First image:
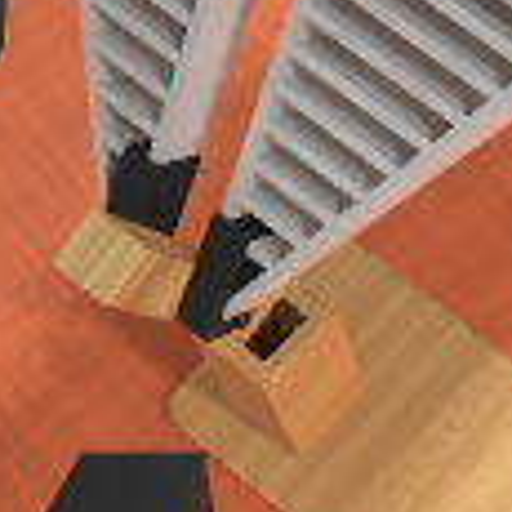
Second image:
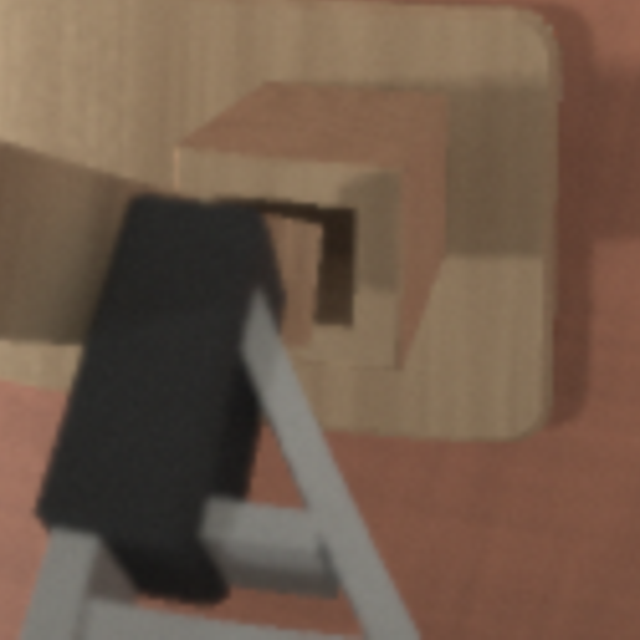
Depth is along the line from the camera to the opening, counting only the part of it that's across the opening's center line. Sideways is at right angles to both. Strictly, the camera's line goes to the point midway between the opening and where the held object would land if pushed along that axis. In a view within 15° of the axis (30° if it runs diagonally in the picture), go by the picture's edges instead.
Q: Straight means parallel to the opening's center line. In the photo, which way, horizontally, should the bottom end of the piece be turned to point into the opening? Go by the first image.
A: Left

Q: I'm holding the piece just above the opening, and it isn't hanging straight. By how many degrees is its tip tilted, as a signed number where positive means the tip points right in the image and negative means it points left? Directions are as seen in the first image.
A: 13°

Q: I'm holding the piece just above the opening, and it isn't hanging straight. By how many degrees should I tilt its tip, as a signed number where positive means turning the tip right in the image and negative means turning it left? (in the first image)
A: -13°

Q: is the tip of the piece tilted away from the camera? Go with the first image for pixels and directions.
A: yes

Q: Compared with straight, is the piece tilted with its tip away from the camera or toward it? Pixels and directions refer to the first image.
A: It's tilted with its tip away from the camera.

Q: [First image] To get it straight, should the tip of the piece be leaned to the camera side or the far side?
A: Lean it 15° to the camera side.

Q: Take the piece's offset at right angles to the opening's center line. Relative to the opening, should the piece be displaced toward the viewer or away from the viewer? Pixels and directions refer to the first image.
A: Away from the viewer

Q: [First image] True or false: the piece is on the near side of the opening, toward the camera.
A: True

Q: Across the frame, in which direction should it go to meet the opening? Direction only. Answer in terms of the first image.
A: right

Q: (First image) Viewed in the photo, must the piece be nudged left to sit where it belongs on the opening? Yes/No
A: No
